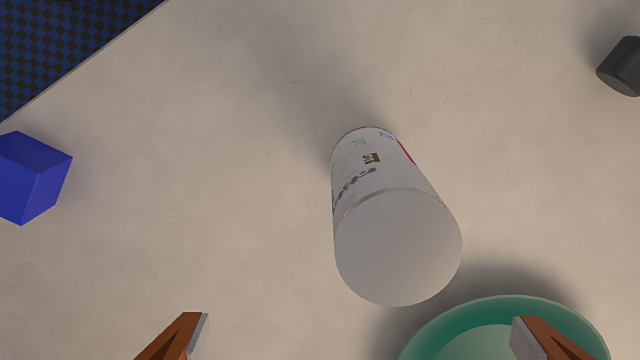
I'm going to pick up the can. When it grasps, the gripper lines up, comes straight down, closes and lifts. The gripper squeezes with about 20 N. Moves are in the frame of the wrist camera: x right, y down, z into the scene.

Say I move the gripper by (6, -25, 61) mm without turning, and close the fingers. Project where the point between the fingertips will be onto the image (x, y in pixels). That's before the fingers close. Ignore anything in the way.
(362, 211)

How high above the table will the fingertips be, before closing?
140 mm

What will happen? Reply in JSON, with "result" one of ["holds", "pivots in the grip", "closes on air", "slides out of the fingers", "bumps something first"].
{"result": "closes on air"}

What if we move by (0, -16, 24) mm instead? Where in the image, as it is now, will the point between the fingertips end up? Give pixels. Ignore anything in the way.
(353, 251)

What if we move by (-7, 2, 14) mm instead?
(330, 320)
